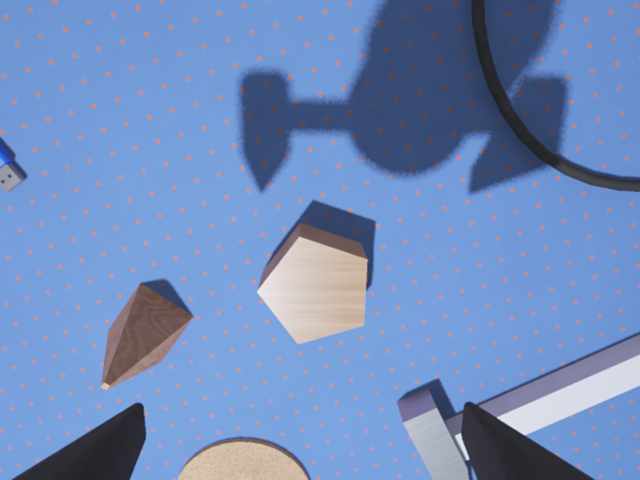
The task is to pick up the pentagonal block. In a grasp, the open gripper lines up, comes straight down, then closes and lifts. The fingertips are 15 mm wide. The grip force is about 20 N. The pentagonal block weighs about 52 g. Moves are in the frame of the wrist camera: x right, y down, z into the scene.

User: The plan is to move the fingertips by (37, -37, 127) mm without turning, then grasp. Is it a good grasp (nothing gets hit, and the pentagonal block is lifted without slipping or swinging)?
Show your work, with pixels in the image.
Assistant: Open fingertips: (283, 279) and (462, 279)
Their height above the table: 11 mm
Way in: a finger hits the pentagonal block at (278, 282).
Answer: No.

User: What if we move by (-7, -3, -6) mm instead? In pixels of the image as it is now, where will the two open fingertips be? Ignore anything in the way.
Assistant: (116, 419) and (447, 418)
